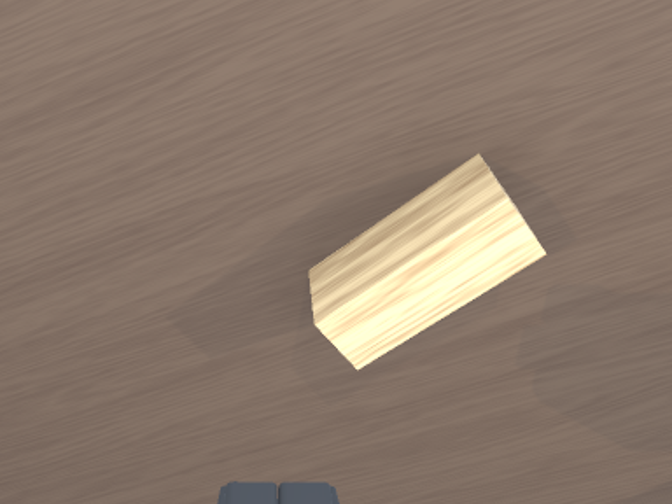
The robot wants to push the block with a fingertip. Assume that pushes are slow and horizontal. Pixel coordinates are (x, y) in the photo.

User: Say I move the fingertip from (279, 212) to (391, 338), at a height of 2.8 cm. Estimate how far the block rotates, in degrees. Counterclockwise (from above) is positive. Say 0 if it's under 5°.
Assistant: 50
